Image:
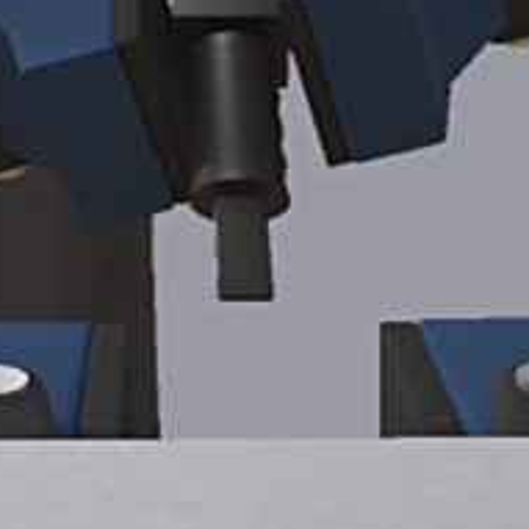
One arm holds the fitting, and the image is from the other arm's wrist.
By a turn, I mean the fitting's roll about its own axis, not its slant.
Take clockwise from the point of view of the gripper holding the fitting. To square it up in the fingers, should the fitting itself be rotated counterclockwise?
no
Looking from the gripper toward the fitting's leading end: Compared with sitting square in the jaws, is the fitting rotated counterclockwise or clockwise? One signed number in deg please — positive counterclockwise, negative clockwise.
17
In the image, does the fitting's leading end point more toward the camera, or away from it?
toward
